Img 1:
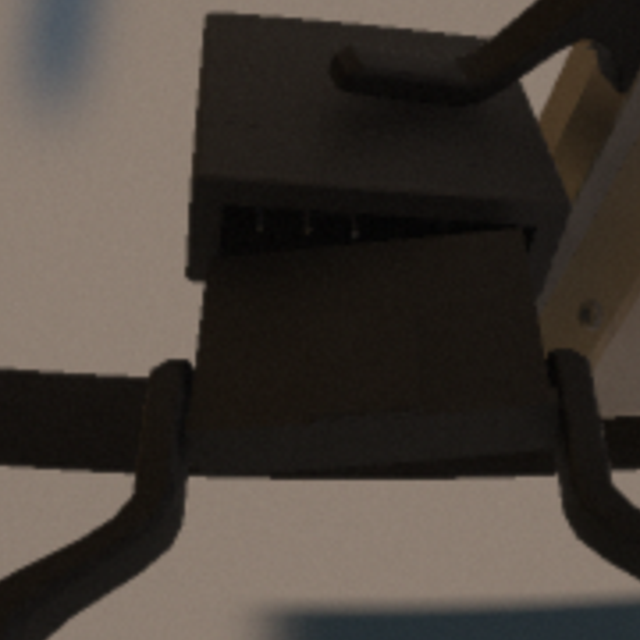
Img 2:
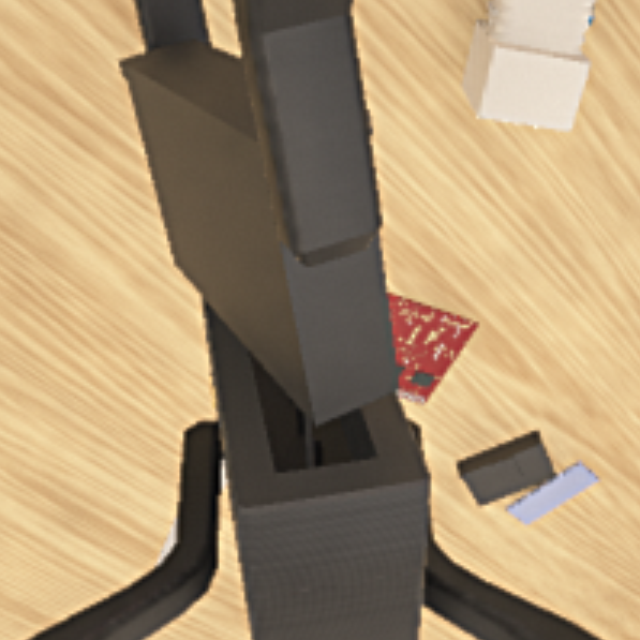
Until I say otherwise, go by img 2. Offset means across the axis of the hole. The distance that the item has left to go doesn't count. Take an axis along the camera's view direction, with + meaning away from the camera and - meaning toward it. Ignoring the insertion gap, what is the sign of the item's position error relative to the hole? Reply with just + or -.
+

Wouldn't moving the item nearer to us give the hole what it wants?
Yes

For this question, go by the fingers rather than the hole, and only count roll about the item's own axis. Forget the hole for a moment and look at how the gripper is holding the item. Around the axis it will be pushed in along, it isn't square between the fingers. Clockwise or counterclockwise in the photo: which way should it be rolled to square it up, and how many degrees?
clockwise, 5.6 degrees

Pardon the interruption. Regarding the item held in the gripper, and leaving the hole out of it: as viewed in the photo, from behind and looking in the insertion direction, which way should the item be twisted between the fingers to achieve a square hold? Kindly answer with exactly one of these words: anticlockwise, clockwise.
clockwise

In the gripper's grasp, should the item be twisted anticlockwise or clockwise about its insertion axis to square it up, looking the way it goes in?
Clockwise

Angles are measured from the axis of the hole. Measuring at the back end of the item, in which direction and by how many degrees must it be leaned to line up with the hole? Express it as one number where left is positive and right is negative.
-6.1°

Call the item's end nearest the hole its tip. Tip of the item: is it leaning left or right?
Right.

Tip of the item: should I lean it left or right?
Left.

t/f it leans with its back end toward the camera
false

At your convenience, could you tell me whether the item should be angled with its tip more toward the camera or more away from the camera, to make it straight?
Away

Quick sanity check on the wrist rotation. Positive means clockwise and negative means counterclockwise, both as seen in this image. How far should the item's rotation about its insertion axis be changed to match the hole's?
16.2°

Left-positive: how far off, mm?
2.1 mm

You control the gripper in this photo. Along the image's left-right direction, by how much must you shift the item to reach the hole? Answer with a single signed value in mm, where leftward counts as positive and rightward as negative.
-2.1 mm

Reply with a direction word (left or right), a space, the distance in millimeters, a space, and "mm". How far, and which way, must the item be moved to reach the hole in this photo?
right 2.1 mm
